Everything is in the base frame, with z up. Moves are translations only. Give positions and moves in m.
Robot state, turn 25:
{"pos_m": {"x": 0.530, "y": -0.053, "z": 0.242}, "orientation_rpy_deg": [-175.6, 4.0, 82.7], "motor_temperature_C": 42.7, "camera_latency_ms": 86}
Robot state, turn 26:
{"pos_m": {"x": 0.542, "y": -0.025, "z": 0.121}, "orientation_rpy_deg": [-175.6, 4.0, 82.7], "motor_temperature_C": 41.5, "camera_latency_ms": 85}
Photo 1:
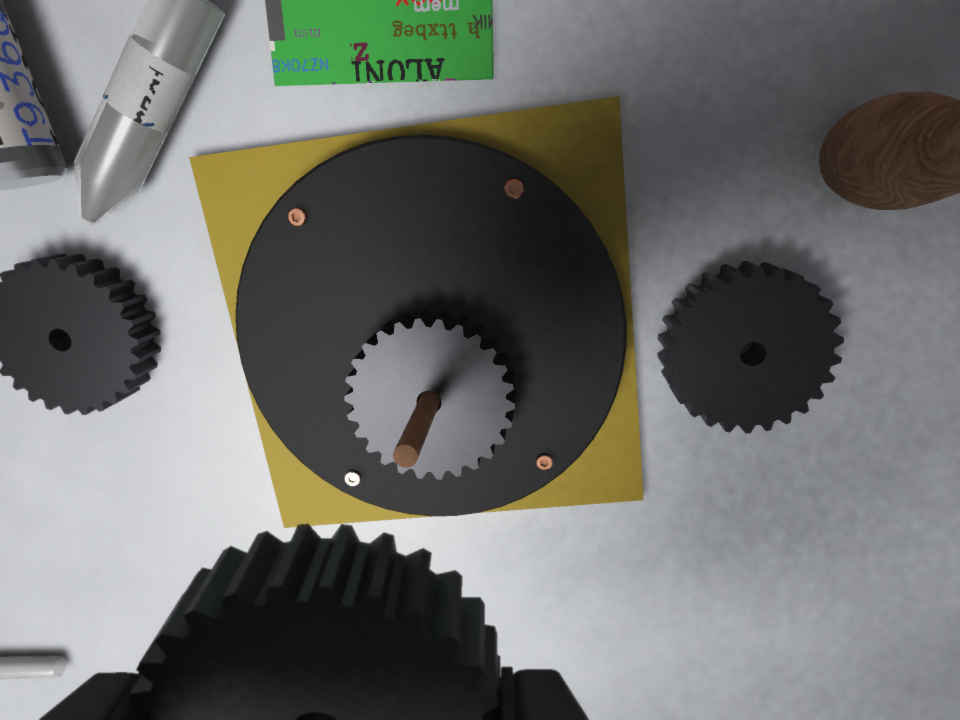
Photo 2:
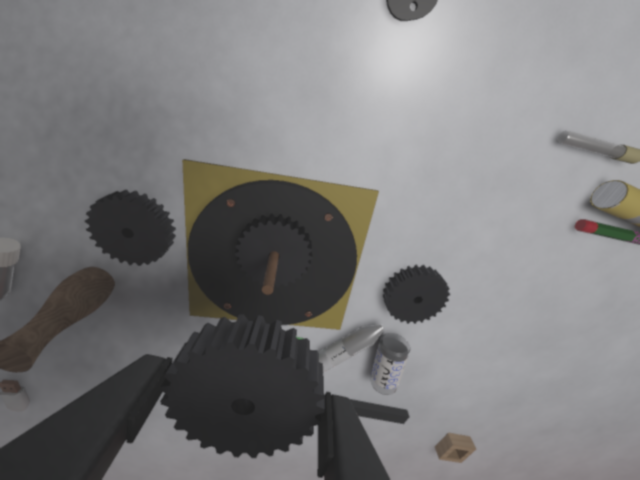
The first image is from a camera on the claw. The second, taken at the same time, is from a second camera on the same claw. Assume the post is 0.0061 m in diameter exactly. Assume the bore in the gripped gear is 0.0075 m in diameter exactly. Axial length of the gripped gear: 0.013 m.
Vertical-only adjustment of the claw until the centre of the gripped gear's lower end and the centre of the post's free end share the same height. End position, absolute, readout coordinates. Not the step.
{"x": 0.542, "y": -0.025, "z": 0.064}
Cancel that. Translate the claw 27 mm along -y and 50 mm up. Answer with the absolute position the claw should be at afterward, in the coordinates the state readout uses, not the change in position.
{"x": 0.542, "y": -0.052, "z": 0.171}
